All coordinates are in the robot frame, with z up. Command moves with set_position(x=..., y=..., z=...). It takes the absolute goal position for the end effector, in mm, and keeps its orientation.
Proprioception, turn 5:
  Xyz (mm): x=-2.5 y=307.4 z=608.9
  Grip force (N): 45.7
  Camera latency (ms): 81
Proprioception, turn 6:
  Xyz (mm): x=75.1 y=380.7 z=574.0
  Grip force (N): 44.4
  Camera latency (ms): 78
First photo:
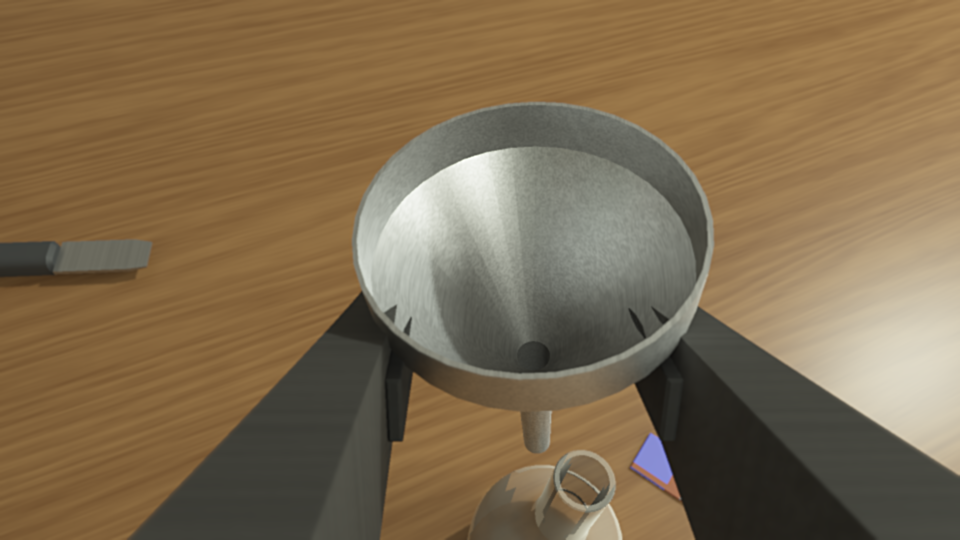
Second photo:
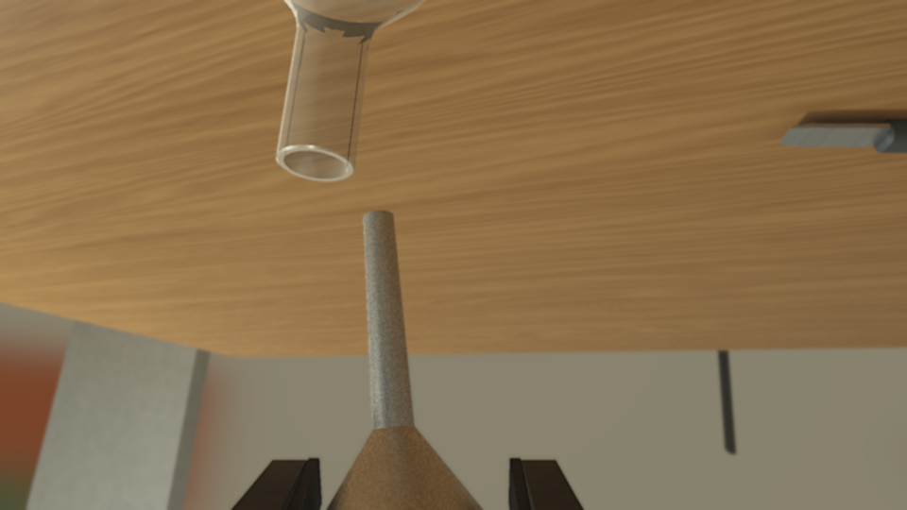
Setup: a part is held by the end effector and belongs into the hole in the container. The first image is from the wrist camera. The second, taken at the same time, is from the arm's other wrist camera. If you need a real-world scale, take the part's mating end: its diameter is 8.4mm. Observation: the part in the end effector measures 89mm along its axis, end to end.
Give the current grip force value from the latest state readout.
44.4 N
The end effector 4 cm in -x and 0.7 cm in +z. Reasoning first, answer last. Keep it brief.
Now at x=75.1 y=380.7 z=574.0
Move by x=-40.0 y=0.0 z=7.0
x: 75.1 - 40.0 = 35.1
y: 380.7 + 0.0 = 380.7
z: 574.0 + 7.0 = 581.0
=> set_position(x=35.1, y=380.7, z=581.0)
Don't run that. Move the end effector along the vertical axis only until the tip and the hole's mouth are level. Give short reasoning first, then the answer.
Now at x=75.1 y=380.7 z=574.0
Move by x=0.0 y=0.0 z=-8.1
x: 75.1 + 0.0 = 75.1
y: 380.7 + 0.0 = 380.7
z: 574.0 - 8.1 = 565.9
=> set_position(x=75.1, y=380.7, z=565.9)
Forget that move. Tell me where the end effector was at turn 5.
x=-2.5 y=307.4 z=608.9
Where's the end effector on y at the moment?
380.7 mm
